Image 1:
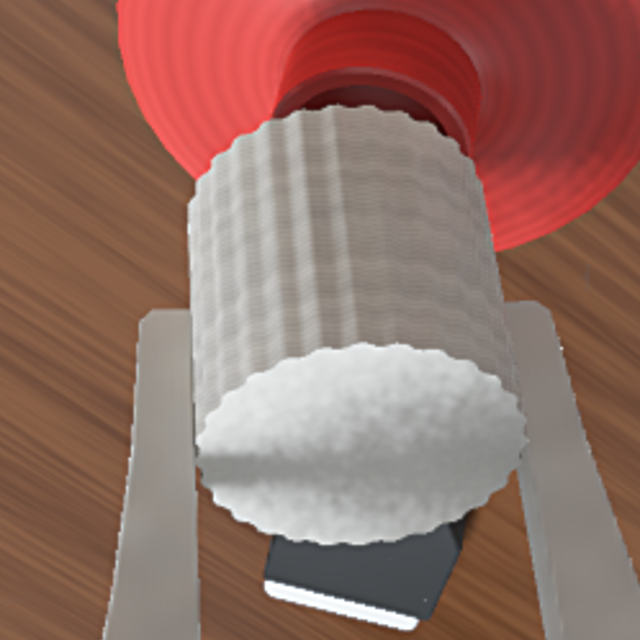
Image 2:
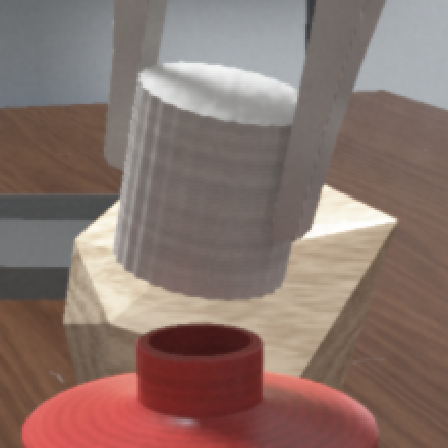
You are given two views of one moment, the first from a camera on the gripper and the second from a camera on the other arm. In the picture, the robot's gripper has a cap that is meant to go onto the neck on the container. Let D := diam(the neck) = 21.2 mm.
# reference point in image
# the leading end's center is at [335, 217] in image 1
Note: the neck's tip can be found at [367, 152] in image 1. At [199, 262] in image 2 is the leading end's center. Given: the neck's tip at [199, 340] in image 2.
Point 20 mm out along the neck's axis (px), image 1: [337, 290]
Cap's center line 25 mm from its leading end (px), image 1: [357, 419]
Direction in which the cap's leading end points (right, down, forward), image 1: [-0.03, -0.77, 0.64]
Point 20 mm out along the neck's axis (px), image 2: [198, 220]
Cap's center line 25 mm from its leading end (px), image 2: [226, 115]
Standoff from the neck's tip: 12.5 mm
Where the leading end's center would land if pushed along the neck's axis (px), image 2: [199, 335]
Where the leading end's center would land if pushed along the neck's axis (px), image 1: [354, 133]

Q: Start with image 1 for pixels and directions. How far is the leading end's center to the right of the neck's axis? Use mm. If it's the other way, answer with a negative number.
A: -1.7

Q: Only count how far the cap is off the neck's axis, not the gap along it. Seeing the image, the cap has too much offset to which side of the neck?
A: The left

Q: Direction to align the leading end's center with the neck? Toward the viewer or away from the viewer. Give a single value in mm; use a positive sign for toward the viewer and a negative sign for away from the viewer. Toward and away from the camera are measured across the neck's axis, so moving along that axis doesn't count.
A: -2.1

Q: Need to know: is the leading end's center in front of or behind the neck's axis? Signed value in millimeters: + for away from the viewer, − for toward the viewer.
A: -2.1

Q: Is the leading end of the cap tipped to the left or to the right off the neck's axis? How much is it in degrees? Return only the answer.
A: Left, 13°

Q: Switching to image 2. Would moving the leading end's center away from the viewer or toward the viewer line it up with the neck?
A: Toward

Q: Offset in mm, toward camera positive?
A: -2.7 mm
